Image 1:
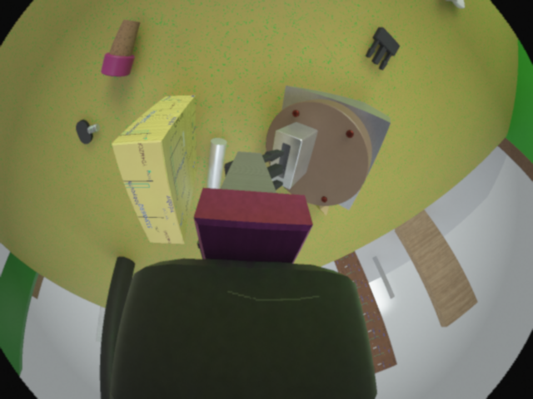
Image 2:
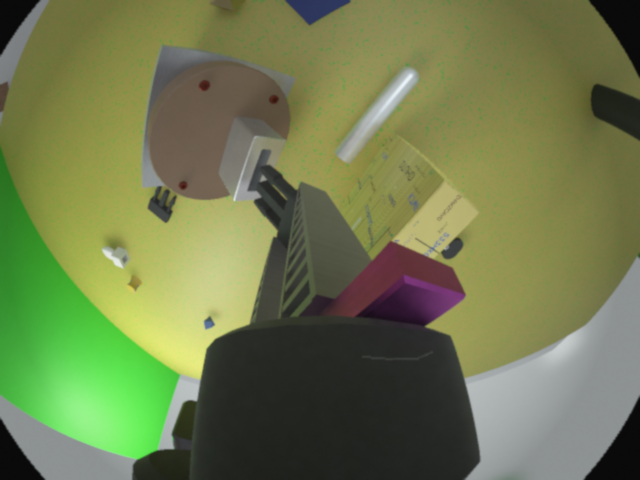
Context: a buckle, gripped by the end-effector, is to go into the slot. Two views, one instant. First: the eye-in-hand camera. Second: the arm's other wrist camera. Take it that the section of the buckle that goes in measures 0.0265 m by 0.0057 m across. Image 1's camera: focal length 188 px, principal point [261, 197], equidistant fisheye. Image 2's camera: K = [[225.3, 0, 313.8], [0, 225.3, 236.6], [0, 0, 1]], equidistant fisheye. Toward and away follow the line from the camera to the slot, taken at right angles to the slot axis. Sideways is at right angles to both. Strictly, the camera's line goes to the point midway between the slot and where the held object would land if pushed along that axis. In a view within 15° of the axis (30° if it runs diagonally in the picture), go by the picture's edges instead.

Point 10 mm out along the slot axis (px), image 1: [275, 167]
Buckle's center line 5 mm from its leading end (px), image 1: [274, 170]
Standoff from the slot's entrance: 10.6 mm
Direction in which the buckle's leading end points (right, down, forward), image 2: [-0.65, -0.69, 0.30]
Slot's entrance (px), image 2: [258, 171]
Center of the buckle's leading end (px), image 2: [261, 184]
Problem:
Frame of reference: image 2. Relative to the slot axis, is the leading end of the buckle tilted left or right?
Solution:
Left
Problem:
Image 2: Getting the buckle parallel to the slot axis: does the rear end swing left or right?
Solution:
Left
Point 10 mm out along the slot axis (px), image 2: [266, 181]
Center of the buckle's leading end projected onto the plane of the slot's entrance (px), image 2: [252, 173]
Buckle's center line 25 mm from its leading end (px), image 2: [291, 217]
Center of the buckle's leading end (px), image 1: [279, 167]
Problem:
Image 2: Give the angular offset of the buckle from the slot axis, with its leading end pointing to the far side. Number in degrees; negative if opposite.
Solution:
-7
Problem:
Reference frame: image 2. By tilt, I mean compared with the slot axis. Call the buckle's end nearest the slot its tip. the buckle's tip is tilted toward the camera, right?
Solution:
yes
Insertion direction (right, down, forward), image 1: [0.58, -0.50, 0.64]
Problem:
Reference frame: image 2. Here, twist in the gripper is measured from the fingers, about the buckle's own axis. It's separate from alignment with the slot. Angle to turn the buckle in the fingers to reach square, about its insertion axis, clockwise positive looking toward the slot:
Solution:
+12°
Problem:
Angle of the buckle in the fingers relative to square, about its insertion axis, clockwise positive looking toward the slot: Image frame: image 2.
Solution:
-12°
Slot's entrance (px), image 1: [283, 161]
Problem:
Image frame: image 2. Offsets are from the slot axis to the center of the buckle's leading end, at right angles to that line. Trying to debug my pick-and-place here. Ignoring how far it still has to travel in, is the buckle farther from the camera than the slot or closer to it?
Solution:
Closer
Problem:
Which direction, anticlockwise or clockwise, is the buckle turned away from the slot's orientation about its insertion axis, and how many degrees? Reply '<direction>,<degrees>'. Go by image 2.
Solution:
anticlockwise,12
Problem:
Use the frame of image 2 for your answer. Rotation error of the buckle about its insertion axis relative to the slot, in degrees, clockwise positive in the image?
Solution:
-12
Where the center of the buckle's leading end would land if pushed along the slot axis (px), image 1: [287, 161]
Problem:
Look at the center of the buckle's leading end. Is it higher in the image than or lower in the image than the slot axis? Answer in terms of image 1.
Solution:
Lower
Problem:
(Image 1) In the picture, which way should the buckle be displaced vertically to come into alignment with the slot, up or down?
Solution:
Up
